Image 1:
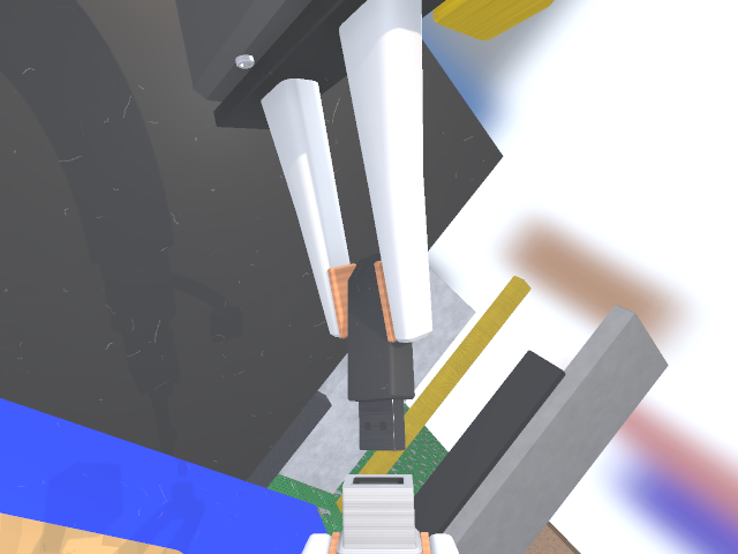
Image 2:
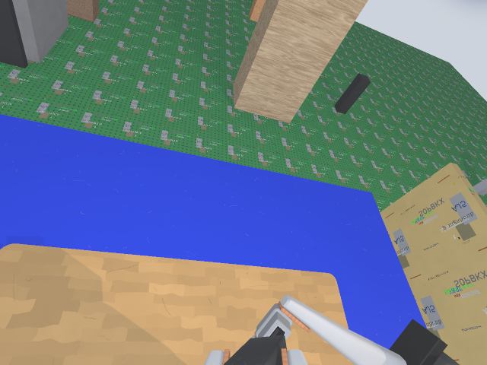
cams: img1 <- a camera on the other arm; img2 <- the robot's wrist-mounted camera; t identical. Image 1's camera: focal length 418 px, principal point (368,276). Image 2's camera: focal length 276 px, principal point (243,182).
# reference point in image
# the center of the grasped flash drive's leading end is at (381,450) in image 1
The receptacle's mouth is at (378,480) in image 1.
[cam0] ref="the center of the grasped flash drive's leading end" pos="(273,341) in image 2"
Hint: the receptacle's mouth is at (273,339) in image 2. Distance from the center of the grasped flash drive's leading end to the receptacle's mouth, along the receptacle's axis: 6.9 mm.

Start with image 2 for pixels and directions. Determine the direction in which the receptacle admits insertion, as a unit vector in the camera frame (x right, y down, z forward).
[0.11, 0.14, 0.98]
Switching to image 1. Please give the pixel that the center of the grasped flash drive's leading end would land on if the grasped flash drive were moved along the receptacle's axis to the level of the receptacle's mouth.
(382,479)
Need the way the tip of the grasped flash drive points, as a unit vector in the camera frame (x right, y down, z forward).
[0.02, 0.94, -0.34]
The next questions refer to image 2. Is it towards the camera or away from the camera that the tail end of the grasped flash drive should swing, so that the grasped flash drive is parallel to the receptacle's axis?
away
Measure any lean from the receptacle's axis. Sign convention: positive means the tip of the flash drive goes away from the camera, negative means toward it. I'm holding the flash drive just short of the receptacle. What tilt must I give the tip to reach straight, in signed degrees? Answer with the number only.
-8
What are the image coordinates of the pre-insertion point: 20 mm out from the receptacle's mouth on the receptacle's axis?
(273,358)
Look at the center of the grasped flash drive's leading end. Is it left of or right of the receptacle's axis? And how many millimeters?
0 mm
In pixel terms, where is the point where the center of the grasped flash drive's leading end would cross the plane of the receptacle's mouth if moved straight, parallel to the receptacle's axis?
(273,335)
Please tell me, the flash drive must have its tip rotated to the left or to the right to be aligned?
To the left.
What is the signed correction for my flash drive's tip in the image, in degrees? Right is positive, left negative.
-10°
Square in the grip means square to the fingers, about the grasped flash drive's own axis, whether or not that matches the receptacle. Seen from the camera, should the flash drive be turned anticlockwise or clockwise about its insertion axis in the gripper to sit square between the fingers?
Clockwise
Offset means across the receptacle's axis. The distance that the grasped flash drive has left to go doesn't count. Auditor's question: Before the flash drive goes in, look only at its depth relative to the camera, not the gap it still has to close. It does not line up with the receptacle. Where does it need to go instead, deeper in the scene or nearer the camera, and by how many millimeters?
Deeper in the scene, 2 mm
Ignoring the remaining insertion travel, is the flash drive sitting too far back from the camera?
No.
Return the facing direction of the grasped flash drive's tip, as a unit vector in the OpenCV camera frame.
[0.28, 0.27, 0.92]
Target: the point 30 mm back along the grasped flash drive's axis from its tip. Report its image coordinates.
(258,362)
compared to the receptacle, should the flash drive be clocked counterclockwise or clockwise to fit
counterclockwise
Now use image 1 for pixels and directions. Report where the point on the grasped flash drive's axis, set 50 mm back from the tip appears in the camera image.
(377,263)
